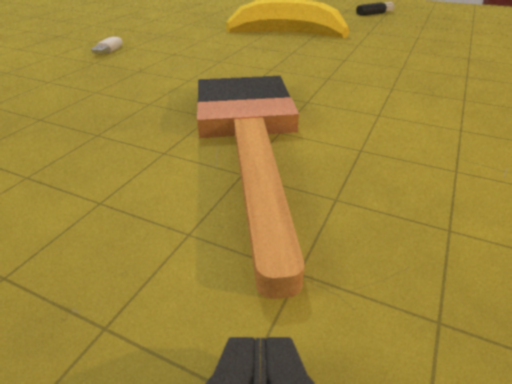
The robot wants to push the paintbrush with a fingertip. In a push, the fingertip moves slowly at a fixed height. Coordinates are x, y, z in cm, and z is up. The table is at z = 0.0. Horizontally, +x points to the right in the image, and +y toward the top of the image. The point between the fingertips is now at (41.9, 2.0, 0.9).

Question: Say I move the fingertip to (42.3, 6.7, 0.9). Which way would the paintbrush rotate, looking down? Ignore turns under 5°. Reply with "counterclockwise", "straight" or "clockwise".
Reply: straight
